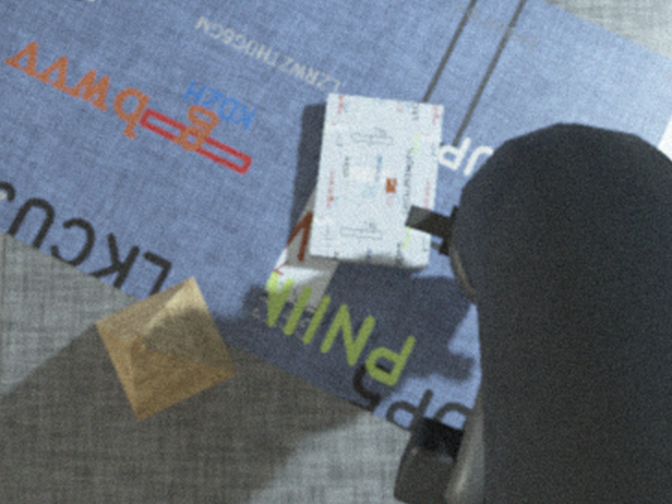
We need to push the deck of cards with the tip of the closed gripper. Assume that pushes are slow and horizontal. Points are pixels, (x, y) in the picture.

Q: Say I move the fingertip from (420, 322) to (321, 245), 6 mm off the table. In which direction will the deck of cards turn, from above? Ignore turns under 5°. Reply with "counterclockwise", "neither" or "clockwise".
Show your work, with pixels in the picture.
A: In the picture, it goes mostly left.
The center of mass is at (376, 182).
The push's line passes below the center of mass.
Pushing left, below the center of mass, turns it clockwise.
Answer: clockwise
